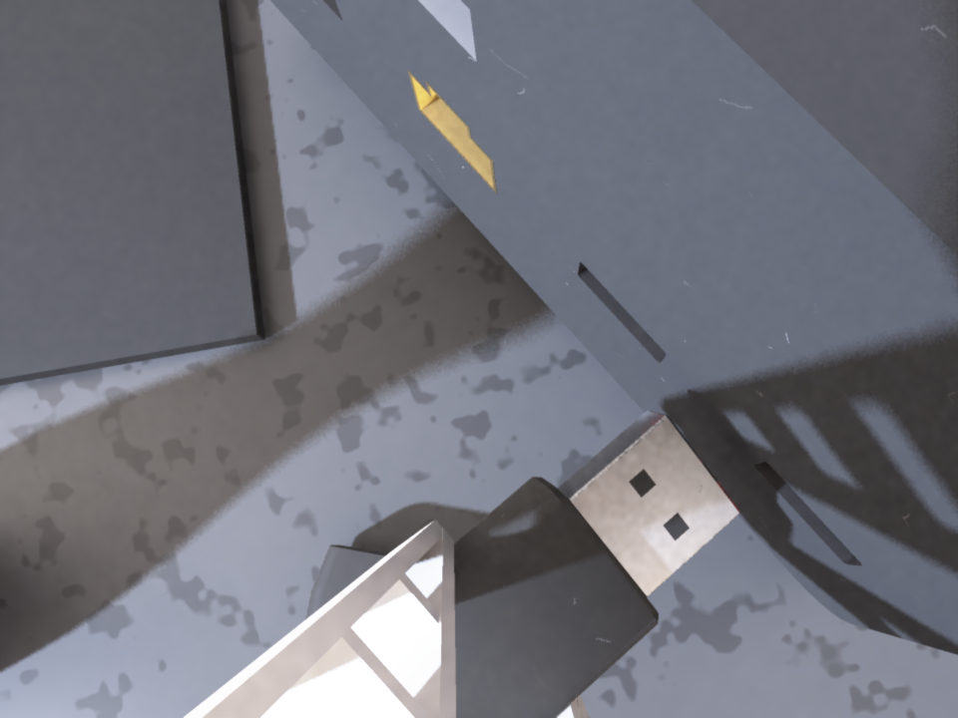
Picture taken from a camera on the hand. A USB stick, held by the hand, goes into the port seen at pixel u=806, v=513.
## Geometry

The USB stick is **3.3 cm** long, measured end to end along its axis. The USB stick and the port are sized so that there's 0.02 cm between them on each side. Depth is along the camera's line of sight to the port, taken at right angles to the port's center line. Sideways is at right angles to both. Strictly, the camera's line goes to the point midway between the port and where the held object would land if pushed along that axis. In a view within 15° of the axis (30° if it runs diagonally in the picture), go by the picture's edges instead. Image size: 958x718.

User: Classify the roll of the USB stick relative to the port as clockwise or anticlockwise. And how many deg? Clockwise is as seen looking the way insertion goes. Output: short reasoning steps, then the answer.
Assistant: Across its tip, its midline runs from [657, 411] to [730, 507]
Matched to the port, that would run from [651, 411] to [739, 509]
So it's rolled about 21° clockwise
Answer: clockwise, 21°
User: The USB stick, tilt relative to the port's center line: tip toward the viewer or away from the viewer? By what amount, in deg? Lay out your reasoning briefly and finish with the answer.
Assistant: If it were straight, the USB stick would be seen about 79° from end-on
It's seen about 77° from end-on
Its back end leans 79 - 77 = 2° toward the viewer, so its tip points away from the viewer
Answer: away, 2°
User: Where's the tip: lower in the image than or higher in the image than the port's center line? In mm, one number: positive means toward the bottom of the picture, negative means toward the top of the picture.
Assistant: -10.2
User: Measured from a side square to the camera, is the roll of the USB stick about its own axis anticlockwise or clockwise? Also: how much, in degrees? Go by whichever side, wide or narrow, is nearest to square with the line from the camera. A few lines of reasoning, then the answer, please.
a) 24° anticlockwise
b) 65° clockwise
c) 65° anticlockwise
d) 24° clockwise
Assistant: Across its tip, its midline runs from [657, 411] to [730, 507]
Square to the camera, that would run from [650, 412] to [740, 509]
So it's rolled about 24° clockwise
Answer: d
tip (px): [694, 459]
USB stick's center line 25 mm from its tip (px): [490, 640]
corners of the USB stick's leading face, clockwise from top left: [648, 408], [667, 413], [742, 512], [719, 502]
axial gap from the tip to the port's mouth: 4.7 mm
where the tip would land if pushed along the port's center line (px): [732, 426]
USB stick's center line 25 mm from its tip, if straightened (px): [491, 639]
